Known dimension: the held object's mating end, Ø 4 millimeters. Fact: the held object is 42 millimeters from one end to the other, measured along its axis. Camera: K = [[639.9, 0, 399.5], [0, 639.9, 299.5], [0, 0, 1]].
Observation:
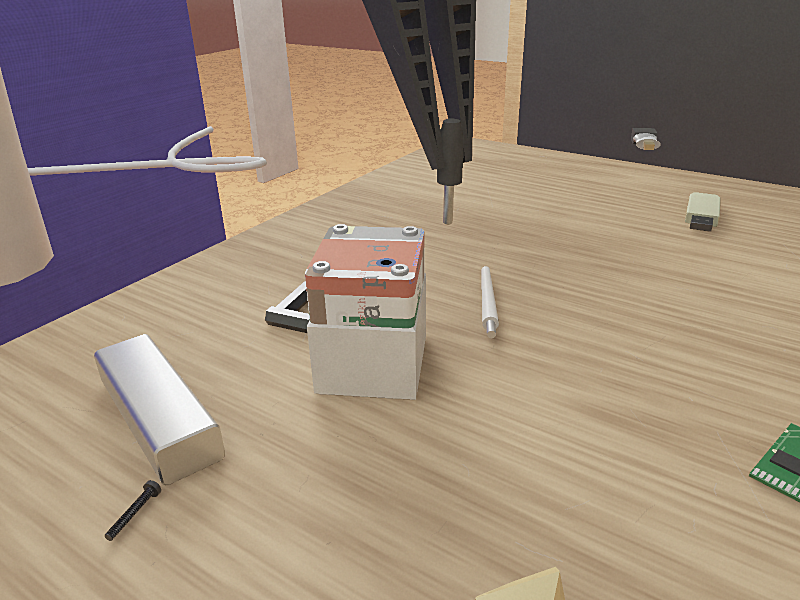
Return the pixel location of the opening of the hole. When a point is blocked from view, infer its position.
(386, 262)
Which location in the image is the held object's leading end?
(447, 223)
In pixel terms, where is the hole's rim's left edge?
(380, 262)
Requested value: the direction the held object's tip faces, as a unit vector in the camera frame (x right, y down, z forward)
[0.00, 0.86, 0.51]
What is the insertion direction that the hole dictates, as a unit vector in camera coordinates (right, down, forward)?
[0.02, 0.87, 0.49]
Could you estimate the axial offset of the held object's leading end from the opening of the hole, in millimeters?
2
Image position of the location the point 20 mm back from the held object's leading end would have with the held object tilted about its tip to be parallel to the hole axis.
(448, 176)
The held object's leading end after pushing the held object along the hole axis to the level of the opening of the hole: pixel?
(447, 227)
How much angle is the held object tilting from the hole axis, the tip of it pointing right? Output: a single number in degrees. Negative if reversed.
-1.1
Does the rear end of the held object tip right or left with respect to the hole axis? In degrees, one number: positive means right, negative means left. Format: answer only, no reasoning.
1.1
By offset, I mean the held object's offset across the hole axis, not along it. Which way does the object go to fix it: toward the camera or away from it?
Toward the camera, 32 mm.
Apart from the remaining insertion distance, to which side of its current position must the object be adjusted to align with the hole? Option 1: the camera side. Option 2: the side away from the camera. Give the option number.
1
